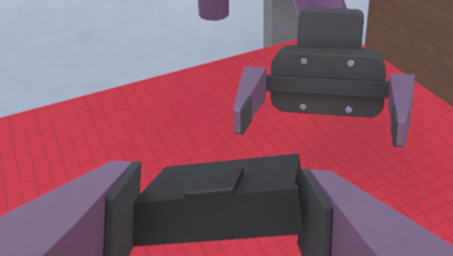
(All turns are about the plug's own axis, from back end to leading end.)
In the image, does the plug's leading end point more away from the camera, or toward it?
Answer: Away

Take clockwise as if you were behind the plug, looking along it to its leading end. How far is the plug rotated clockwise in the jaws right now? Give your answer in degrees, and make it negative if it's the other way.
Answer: -11
